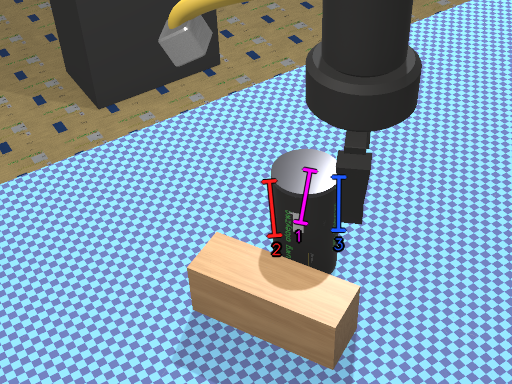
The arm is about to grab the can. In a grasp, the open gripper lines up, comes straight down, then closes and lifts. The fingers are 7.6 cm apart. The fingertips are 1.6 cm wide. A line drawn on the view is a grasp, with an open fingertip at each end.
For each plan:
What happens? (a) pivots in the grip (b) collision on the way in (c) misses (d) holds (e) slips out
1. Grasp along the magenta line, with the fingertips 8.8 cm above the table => d
